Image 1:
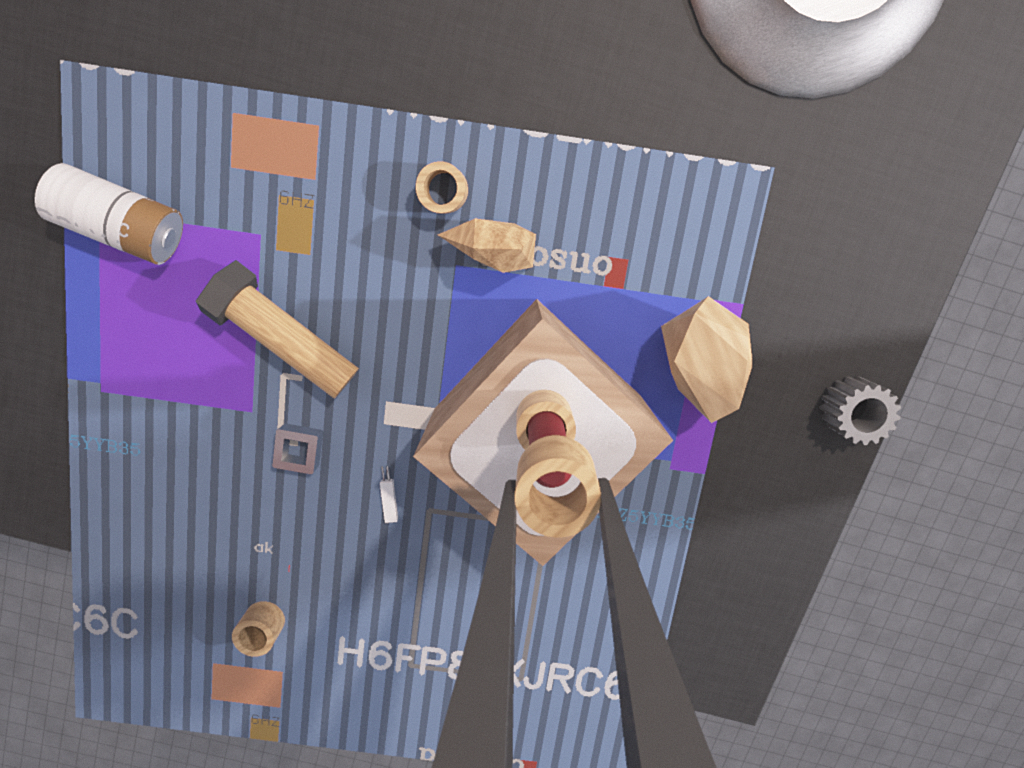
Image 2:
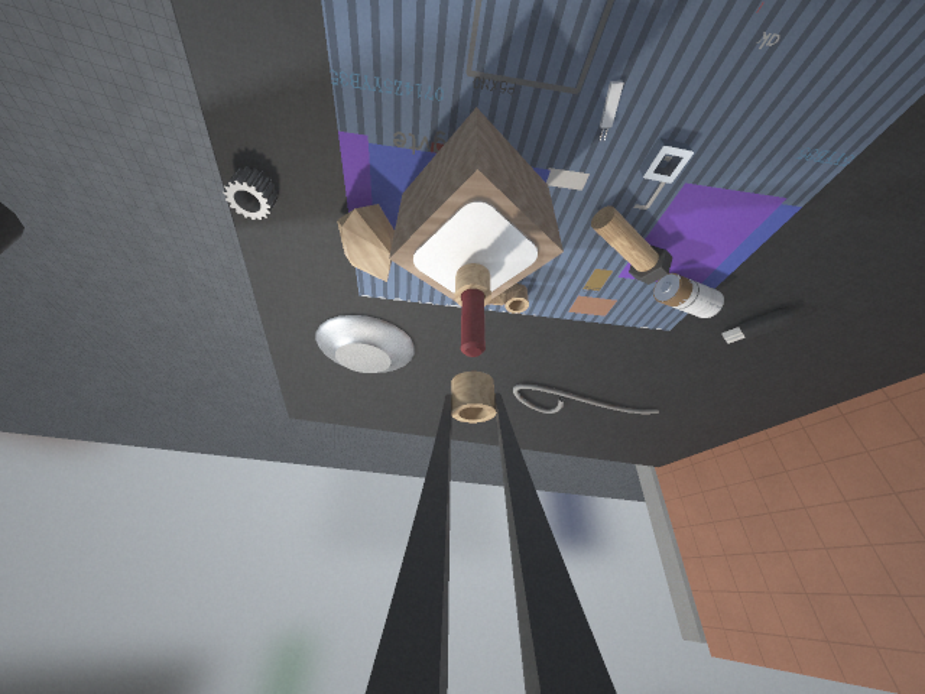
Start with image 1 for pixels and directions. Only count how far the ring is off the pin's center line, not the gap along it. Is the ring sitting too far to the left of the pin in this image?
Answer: No

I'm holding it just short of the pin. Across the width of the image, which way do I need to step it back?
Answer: To the left.

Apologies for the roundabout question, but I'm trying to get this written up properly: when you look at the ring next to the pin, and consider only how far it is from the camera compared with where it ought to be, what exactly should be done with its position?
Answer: Move it farther from the camera

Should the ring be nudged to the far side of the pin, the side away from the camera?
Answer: Yes

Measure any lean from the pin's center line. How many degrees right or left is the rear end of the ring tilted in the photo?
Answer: 2° left.

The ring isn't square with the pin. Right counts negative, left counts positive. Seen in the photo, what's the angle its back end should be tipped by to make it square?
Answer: -2°
